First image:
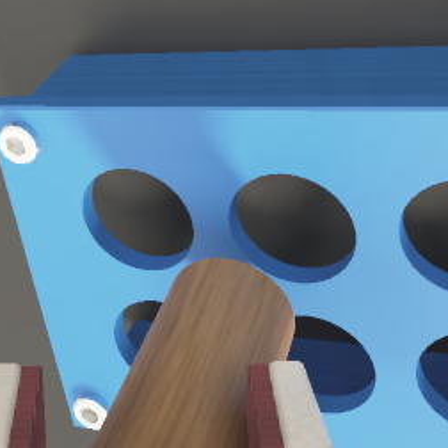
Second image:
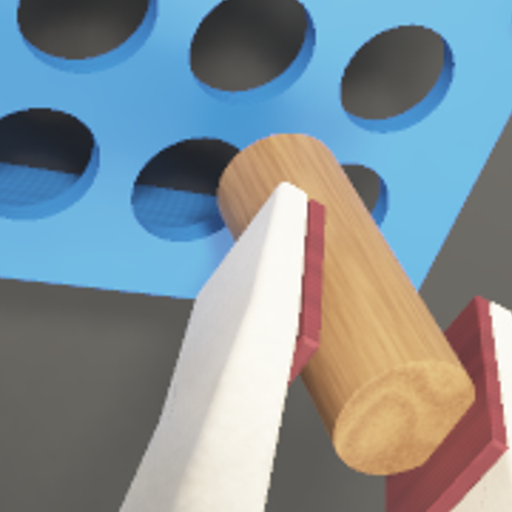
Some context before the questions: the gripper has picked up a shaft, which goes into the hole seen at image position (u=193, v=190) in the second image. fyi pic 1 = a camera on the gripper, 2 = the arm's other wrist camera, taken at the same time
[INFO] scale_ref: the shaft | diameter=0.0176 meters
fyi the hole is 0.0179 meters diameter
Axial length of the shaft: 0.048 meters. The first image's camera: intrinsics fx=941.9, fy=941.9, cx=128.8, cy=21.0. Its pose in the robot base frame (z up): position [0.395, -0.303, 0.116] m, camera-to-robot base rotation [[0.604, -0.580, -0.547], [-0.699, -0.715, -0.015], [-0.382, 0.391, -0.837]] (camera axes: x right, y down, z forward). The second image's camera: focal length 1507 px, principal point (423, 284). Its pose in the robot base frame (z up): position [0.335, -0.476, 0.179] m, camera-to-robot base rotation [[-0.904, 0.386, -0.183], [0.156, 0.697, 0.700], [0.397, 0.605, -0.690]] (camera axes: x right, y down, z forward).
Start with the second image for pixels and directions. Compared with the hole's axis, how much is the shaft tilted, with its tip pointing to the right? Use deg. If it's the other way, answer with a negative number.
1.3

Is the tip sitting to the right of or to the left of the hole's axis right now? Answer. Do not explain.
right

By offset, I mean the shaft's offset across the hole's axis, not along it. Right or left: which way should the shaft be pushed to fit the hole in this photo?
It should be pushed to the left.

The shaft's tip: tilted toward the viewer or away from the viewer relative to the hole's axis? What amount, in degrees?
away, 1.4 degrees
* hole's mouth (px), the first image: (290, 229)
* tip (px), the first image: (231, 311)
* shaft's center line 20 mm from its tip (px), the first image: (187, 421)
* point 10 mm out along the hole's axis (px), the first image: (272, 274)
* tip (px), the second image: (279, 187)
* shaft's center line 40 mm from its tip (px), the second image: (380, 372)
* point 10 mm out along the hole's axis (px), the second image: (214, 231)
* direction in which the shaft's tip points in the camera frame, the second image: [-0.37, -0.60, 0.71]
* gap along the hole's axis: 0.0087 m
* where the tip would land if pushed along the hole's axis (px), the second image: (258, 153)
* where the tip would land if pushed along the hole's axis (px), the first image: (248, 272)
